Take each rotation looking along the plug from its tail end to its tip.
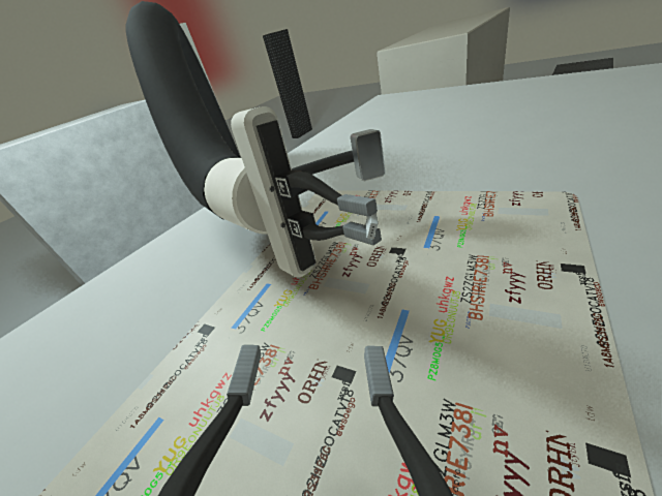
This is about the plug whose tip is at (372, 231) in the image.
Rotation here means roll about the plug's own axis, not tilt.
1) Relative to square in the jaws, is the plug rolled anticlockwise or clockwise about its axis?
Anticlockwise

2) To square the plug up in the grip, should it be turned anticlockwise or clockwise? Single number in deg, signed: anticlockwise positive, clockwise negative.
-21
